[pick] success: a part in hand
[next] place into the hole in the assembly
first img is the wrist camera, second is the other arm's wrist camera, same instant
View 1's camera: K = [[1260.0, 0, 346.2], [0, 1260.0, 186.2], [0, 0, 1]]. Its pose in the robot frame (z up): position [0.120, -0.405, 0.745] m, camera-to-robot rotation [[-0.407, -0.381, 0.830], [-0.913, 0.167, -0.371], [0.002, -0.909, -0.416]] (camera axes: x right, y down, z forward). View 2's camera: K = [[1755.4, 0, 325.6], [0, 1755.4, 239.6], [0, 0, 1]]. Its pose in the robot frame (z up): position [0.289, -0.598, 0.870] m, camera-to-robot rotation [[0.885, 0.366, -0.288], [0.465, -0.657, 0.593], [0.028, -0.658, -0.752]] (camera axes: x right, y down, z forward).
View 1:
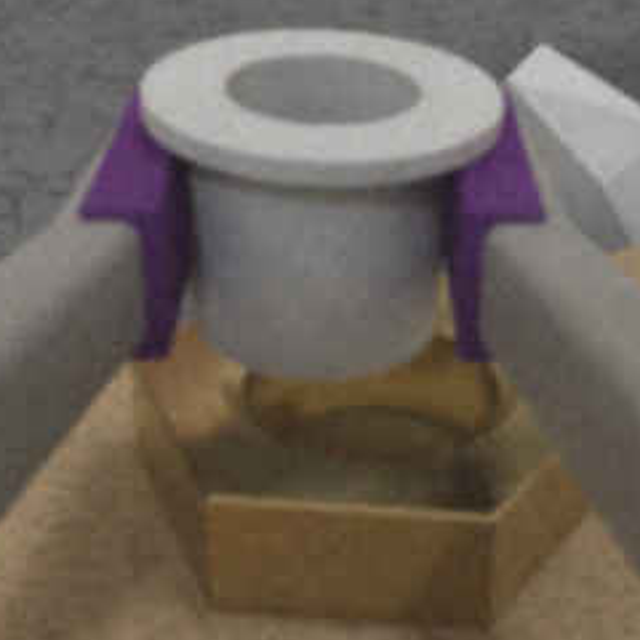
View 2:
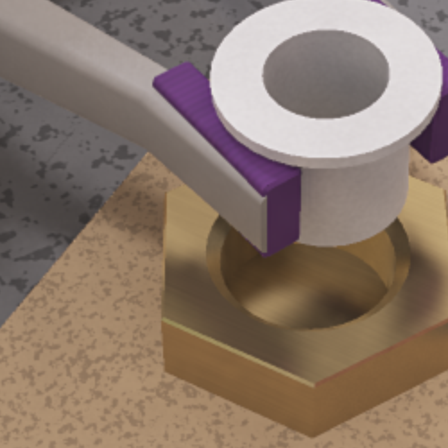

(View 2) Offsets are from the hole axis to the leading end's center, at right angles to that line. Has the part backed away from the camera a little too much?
Yes
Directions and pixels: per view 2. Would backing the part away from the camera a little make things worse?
Yes
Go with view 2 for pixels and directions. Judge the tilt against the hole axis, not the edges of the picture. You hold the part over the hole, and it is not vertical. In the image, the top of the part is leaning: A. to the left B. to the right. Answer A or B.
A
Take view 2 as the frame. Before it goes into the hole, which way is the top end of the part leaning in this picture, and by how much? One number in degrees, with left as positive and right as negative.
2.4°
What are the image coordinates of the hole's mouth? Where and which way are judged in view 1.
(370, 370)
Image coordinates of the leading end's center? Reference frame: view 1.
(314, 311)
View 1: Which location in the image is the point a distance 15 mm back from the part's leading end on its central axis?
(319, 165)
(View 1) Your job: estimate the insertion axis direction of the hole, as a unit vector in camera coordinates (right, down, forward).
[0.00, 0.91, 0.42]
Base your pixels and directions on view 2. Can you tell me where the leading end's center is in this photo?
(328, 185)
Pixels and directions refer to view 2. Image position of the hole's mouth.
(308, 251)
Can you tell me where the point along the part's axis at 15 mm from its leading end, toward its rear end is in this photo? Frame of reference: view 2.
(326, 111)
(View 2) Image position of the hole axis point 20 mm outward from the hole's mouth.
(311, 155)
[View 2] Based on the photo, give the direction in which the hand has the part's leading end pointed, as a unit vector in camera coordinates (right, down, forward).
[0.01, 0.65, 0.76]
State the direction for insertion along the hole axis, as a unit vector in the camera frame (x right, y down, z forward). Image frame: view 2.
[-0.03, 0.66, 0.75]
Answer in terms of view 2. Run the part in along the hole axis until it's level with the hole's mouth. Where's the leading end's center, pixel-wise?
(326, 223)
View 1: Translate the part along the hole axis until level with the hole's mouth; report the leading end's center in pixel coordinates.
(314, 384)
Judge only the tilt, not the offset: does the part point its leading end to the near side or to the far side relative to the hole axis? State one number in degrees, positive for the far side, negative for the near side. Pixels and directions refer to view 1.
+0.8
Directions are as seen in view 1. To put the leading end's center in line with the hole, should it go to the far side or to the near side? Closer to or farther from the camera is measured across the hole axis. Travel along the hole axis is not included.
far side
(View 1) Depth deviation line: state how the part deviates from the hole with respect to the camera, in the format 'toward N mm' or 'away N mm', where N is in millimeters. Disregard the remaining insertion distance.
toward 2.6 mm
